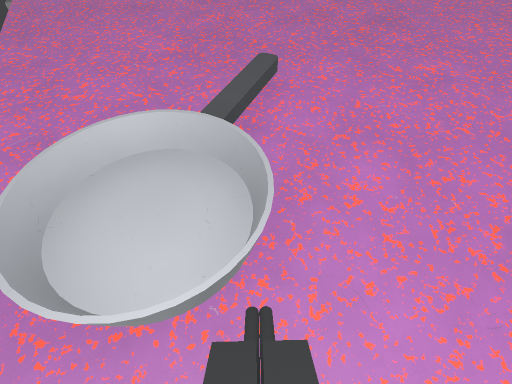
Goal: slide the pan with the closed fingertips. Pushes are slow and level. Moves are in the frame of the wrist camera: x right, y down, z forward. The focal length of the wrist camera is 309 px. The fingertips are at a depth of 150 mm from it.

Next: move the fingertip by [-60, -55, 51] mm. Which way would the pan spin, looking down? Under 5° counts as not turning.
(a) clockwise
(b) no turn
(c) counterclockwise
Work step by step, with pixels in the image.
The push goes from [259, 326] to [166, 207].
In the image, it goes mostly up.
The center of mass is at [158, 199]. Projected to the push's height, it's at [156, 194].
The push's line passes through the center of mass.
Pushing up, through the center of mass, slides it with almost no turn.
Answer: b
